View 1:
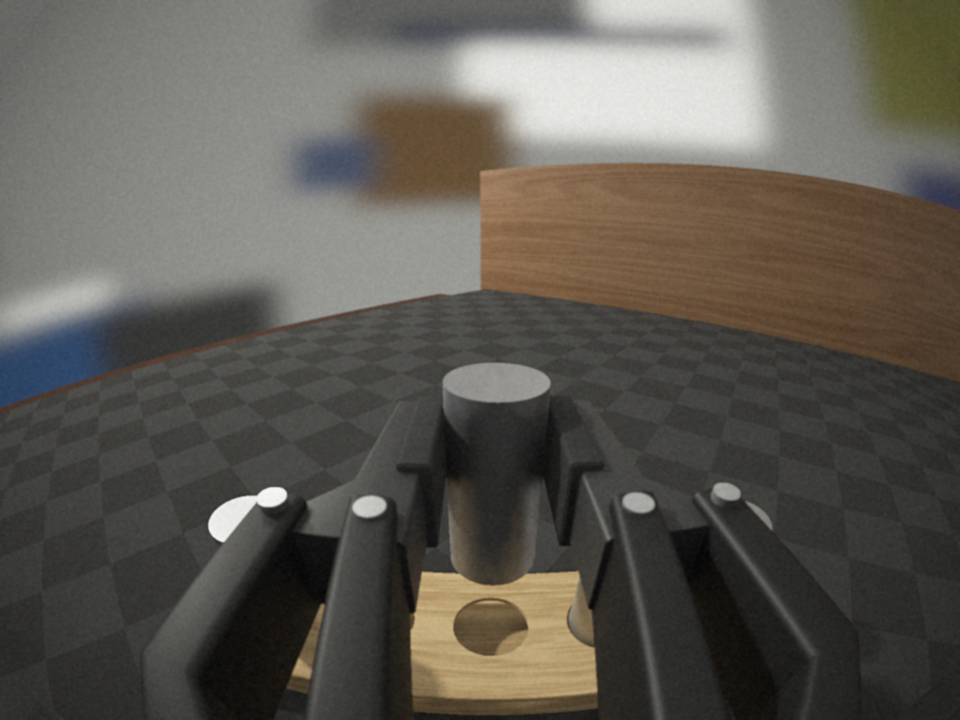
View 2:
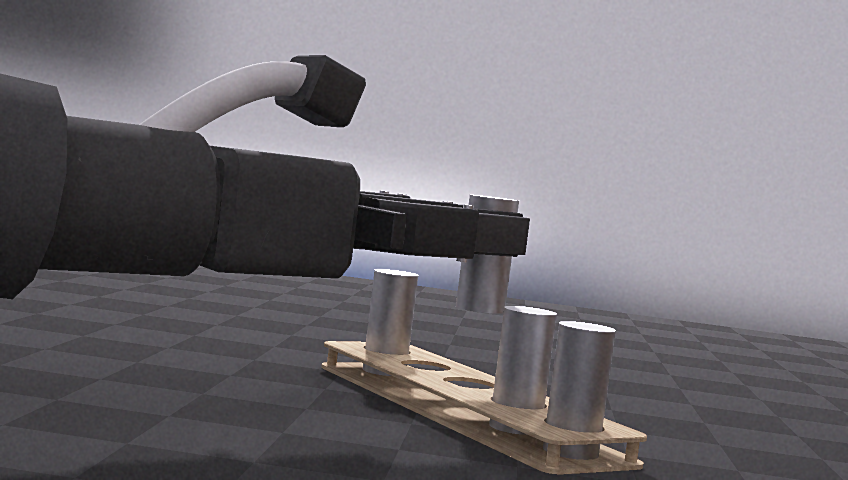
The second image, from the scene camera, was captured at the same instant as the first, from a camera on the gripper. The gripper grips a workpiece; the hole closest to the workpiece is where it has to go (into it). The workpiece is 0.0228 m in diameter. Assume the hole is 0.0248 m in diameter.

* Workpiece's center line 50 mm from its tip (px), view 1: (496, 387)
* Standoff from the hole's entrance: 34 mm

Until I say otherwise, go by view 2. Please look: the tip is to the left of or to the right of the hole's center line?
Right
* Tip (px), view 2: (480, 309)
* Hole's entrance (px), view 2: (469, 382)
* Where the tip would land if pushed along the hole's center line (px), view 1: (490, 623)
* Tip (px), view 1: (492, 555)

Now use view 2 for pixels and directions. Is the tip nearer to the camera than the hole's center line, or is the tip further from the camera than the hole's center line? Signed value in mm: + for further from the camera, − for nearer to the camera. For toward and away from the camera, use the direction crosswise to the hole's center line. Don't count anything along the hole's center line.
+1
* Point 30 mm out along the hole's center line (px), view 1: (492, 567)
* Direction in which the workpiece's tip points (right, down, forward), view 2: [-0.12, 0.99, 0.07]
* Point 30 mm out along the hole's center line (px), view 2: (477, 318)
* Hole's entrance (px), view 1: (490, 625)
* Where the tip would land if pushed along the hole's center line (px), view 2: (470, 382)
